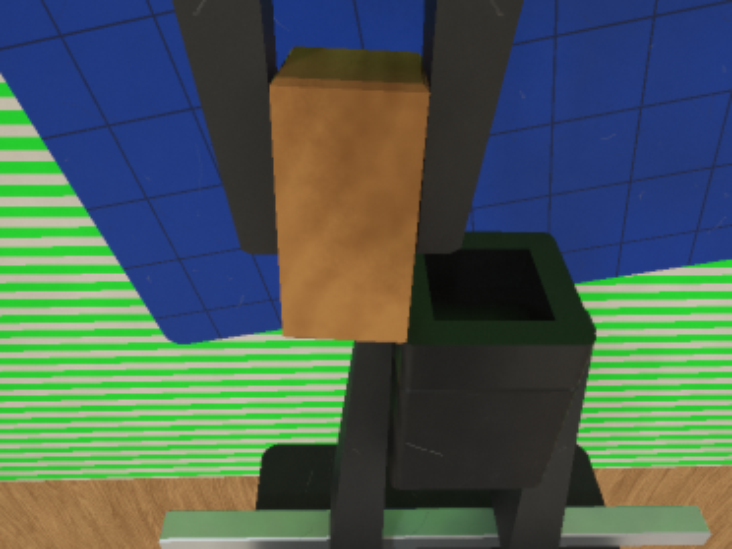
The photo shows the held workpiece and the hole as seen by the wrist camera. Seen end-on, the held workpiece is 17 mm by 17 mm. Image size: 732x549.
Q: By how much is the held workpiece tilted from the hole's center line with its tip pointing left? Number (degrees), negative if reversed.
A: 0
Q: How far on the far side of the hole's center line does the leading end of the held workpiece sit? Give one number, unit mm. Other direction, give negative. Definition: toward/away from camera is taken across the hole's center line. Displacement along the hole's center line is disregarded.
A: -11.2
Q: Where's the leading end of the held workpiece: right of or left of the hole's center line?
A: Left
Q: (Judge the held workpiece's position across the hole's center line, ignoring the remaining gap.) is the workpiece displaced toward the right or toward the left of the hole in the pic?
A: toward the left
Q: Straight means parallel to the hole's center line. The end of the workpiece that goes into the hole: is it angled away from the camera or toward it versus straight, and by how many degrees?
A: Toward the camera, 7°
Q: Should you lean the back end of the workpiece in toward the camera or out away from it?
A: toward
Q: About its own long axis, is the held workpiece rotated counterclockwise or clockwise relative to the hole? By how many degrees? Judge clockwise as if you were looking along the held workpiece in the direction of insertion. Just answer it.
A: 3° clockwise
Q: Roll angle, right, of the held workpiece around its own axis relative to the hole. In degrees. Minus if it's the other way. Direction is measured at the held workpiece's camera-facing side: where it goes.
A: -3
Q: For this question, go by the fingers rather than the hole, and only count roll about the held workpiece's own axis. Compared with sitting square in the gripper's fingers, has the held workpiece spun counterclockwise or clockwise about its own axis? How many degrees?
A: 3° clockwise
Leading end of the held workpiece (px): [347, 309]
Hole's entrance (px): [485, 282]
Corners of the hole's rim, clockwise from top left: [422, 248], [529, 248], [555, 320], [434, 321]
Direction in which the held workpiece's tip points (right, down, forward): [-0.04, 0.81, 0.59]
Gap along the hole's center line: 1.2 mm
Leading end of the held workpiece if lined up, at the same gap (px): [486, 276]
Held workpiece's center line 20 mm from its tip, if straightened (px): [347, 190]
